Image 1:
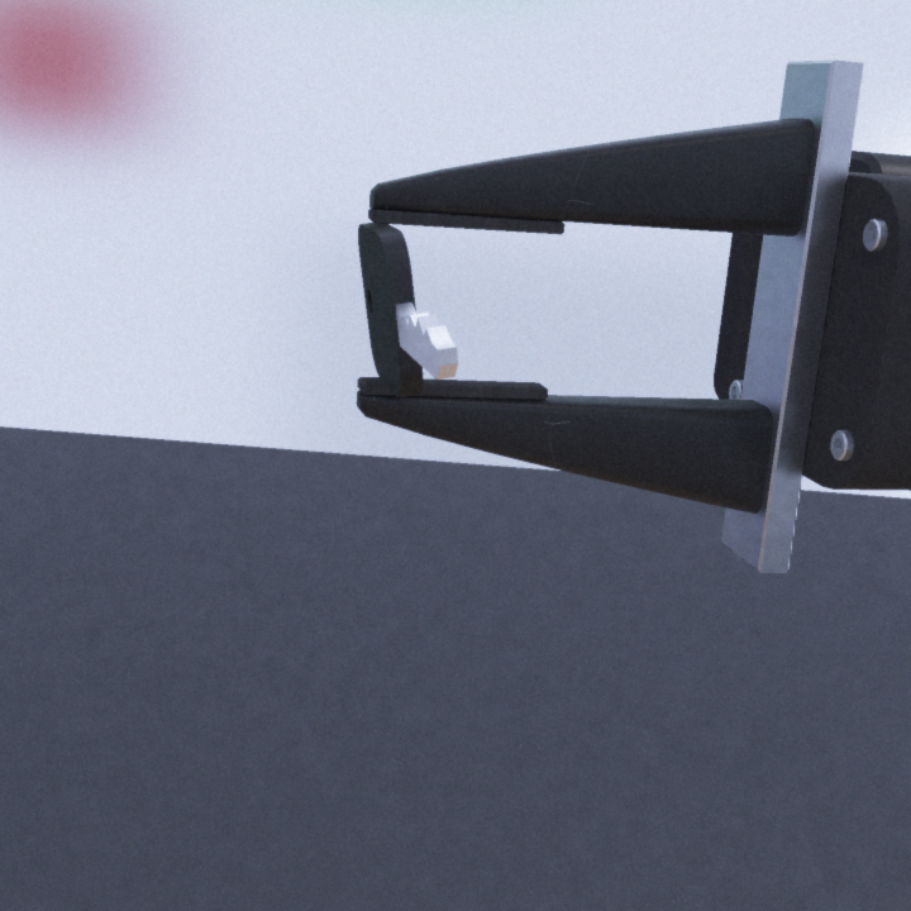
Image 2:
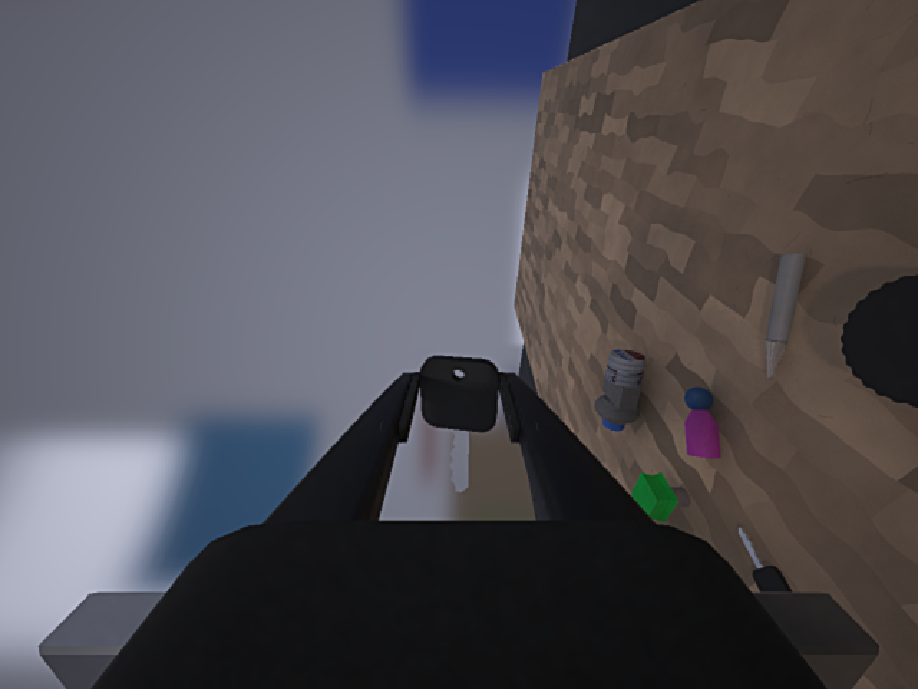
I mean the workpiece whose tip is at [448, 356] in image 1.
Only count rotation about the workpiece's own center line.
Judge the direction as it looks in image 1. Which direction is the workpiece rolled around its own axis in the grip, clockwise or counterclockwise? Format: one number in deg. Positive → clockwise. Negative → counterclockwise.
-11
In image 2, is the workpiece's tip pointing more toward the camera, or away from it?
Away
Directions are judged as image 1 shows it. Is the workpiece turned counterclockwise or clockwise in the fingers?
Counterclockwise
